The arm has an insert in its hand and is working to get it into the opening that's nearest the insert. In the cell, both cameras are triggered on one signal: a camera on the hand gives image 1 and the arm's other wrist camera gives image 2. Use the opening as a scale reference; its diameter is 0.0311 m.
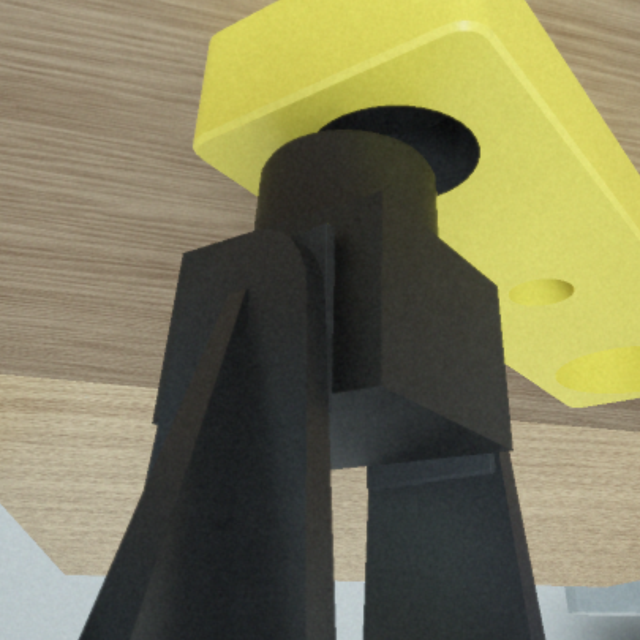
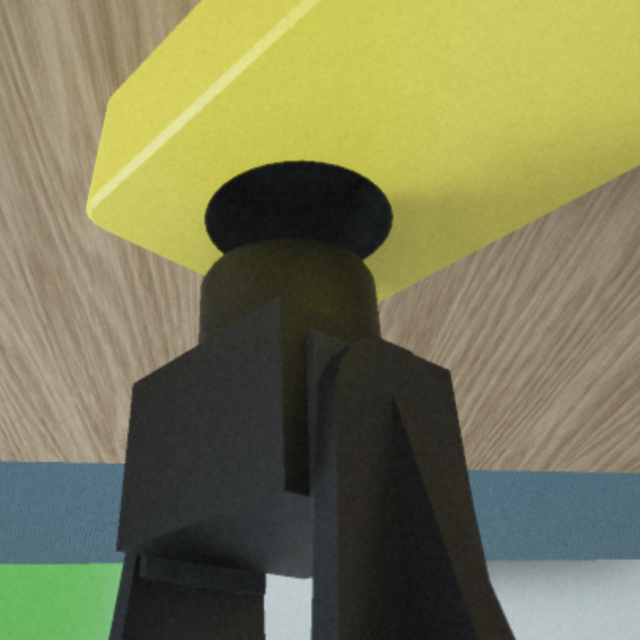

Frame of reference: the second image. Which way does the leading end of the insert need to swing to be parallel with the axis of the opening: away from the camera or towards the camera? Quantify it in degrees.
1° away
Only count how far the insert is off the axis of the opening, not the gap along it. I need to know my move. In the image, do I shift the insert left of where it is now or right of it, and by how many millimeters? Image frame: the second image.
Right of it, 2 mm
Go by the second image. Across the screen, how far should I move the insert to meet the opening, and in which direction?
2 mm to the right
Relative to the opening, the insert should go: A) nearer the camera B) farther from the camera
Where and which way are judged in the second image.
A
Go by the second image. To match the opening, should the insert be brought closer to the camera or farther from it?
Closer
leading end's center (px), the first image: (348, 177)
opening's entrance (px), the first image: (392, 159)
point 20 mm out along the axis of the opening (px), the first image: (396, 261)
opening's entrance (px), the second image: (298, 224)
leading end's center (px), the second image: (287, 284)
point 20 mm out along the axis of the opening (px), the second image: (300, 331)
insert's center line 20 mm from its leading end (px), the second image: (291, 396)
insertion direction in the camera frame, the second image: [0.00, -0.80, 0.61]
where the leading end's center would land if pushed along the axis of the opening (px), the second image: (287, 254)
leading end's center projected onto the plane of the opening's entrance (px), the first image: (348, 147)
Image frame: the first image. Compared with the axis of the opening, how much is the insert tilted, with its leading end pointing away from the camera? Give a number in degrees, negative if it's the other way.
-1
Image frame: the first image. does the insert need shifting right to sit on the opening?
yes
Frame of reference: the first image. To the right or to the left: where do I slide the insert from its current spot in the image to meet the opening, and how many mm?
To the right, 8 mm
